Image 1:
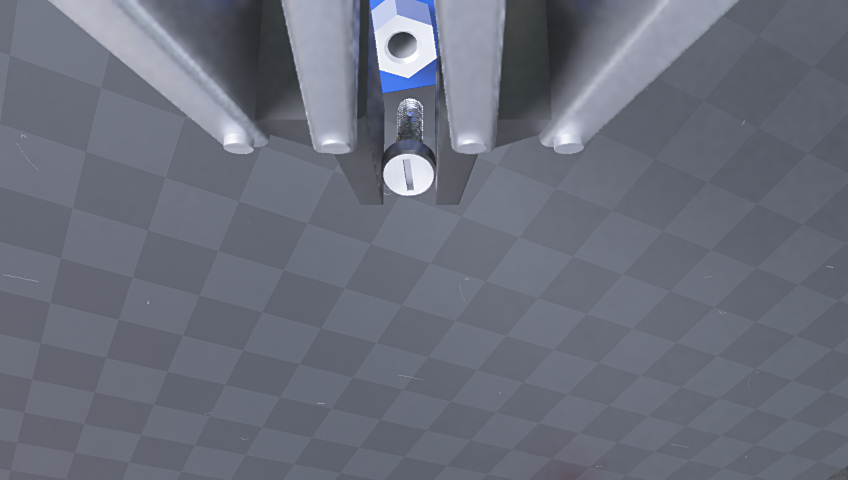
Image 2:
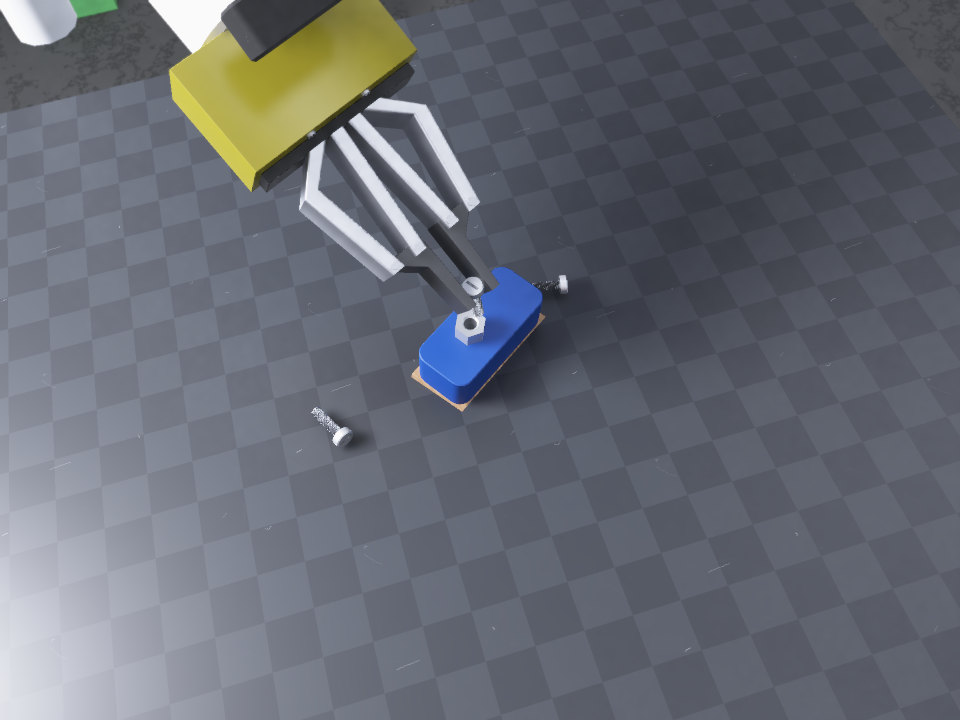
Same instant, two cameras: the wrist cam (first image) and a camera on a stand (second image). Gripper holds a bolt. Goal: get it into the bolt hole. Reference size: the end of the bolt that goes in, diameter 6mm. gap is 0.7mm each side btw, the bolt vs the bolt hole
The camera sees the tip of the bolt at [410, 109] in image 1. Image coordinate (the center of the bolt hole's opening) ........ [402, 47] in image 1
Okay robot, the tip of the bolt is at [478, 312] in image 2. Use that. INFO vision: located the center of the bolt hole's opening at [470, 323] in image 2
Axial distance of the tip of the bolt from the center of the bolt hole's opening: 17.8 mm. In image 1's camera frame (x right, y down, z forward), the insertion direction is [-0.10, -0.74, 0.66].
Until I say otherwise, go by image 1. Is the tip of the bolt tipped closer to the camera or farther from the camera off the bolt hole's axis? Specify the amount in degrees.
Farther, 8°

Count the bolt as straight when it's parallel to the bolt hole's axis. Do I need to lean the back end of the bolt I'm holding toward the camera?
No.

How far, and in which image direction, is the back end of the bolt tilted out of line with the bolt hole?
5° to the left

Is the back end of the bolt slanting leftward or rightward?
It slants leftward.

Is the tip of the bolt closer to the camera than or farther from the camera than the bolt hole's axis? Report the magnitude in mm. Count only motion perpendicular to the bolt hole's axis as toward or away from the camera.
Farther, 5.0 mm

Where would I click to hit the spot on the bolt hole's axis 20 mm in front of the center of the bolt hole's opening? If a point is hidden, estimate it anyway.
[409, 97]

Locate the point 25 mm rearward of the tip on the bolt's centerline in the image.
[408, 170]

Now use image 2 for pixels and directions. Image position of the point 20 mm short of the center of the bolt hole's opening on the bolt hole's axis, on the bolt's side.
[471, 304]

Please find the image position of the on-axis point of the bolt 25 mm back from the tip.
[472, 287]

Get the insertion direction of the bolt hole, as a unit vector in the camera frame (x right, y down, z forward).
[-0.05, 0.44, 0.89]

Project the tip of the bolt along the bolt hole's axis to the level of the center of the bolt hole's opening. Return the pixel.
[477, 328]

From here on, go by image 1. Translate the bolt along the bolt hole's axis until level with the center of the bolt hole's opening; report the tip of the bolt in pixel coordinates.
[404, 65]
